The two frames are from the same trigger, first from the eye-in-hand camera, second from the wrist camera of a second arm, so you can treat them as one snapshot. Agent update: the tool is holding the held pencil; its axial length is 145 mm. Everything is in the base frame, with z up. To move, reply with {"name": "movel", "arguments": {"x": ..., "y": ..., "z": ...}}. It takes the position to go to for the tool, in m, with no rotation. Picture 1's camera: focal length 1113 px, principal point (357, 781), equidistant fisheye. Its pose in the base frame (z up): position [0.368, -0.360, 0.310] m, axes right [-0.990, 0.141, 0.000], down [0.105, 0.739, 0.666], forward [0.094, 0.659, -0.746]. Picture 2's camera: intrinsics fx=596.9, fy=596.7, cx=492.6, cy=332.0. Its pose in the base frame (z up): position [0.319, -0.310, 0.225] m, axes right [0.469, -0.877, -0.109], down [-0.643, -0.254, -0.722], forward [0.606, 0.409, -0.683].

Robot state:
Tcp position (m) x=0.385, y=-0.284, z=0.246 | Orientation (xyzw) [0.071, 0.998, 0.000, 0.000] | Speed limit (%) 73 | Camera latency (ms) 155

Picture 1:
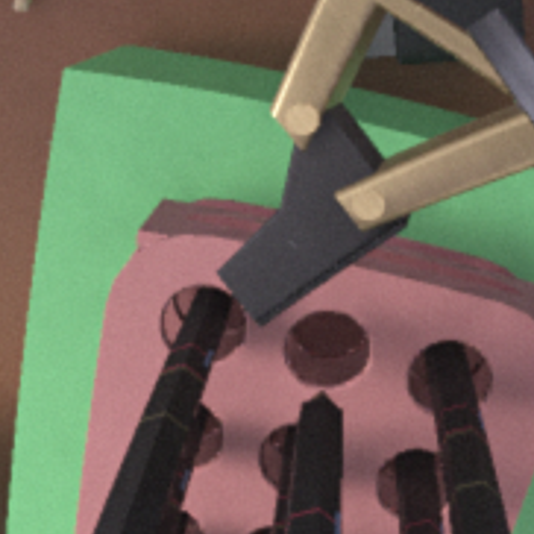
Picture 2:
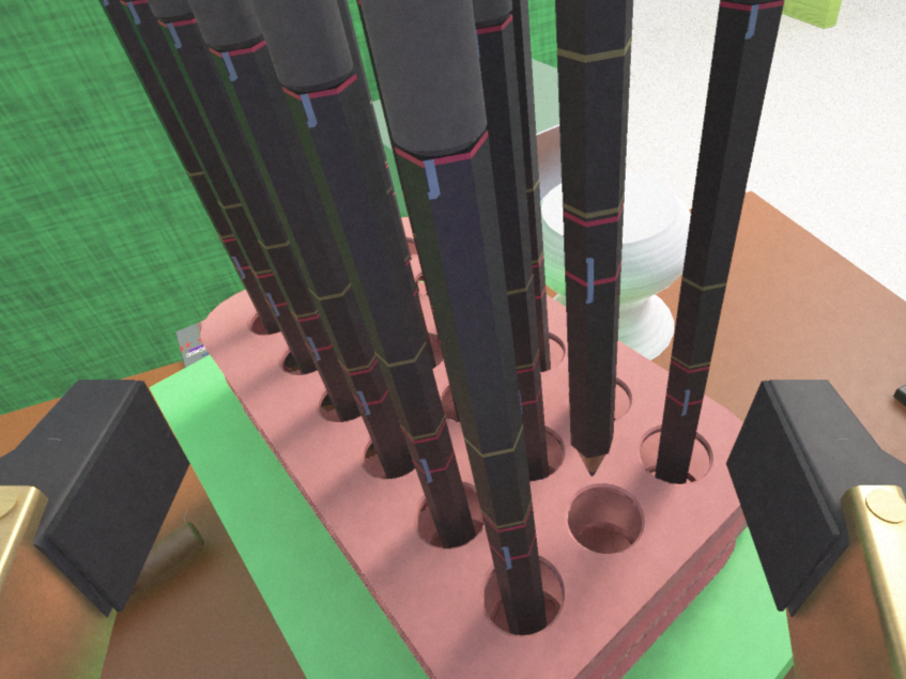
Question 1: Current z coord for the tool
0.246
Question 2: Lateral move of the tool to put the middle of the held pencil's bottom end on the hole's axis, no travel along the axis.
{"name": "movel", "arguments": {"x": 0.384, "y": -0.287, "z": 0.246}}
